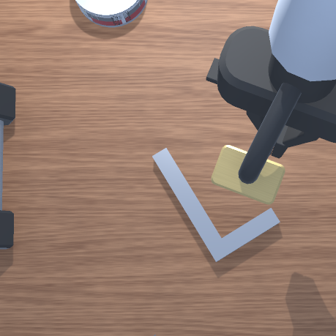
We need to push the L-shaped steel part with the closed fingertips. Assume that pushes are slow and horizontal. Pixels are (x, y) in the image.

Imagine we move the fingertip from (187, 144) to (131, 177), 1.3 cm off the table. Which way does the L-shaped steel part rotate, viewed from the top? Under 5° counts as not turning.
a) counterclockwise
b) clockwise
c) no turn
a
